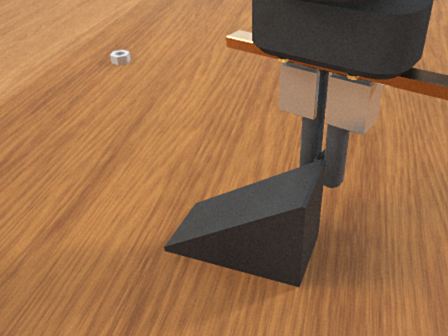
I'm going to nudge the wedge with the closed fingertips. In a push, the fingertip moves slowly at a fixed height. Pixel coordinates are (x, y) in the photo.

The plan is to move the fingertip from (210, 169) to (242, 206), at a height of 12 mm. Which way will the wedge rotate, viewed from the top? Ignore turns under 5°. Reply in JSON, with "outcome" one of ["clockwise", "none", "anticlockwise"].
{"outcome": "anticlockwise"}
